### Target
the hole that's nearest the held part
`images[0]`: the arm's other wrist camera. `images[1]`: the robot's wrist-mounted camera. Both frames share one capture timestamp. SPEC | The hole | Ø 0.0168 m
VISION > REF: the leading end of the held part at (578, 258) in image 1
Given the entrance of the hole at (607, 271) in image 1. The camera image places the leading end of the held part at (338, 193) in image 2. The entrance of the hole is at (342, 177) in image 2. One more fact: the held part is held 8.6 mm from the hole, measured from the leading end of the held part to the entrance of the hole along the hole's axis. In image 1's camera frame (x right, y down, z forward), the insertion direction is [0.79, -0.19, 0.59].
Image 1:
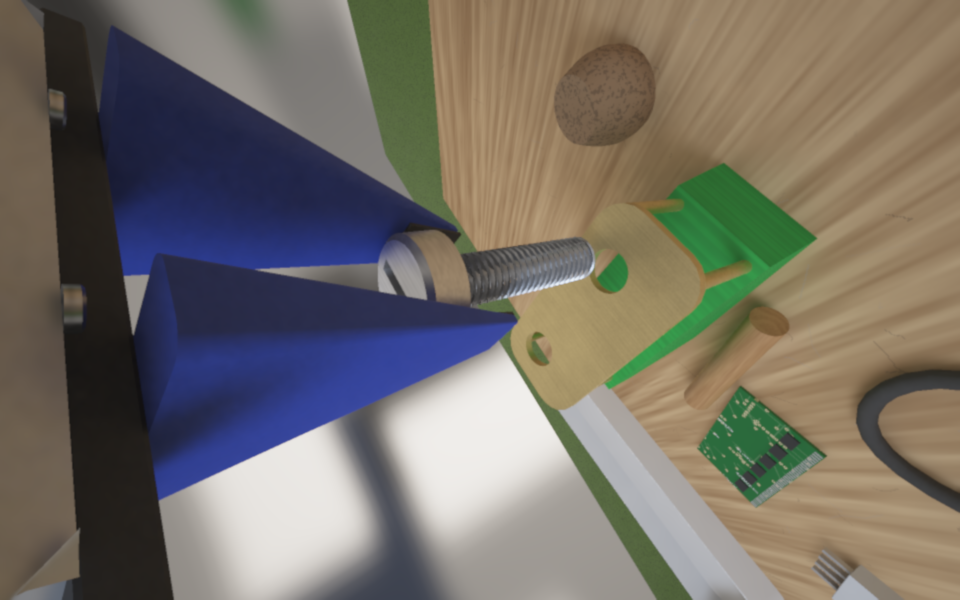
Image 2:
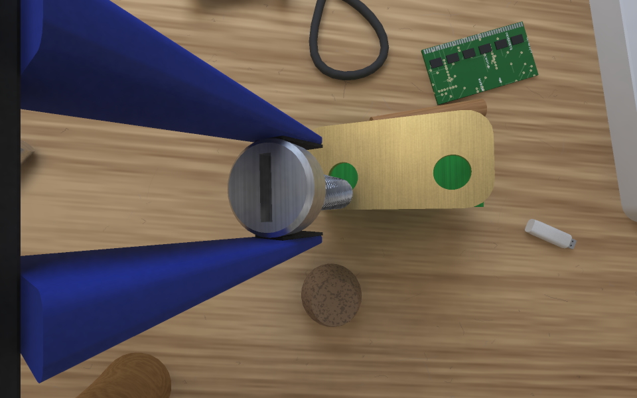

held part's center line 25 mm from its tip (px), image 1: (530, 267)
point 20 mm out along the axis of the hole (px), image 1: (572, 280)
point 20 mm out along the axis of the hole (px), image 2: (330, 174)
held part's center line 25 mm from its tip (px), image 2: (321, 192)
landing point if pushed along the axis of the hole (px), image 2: (343, 194)
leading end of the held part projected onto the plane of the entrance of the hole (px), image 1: (592, 255)
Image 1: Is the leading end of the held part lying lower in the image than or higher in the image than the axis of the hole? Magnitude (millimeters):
higher, 7 mm
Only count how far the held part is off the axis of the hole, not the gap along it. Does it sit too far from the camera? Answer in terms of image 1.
Yes.
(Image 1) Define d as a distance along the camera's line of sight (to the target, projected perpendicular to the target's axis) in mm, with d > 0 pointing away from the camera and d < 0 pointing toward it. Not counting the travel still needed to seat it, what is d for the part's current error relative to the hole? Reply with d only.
5
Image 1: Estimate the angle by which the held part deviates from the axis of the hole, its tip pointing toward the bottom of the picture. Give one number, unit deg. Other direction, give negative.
0
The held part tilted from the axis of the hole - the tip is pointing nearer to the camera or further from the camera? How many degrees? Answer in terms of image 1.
0°
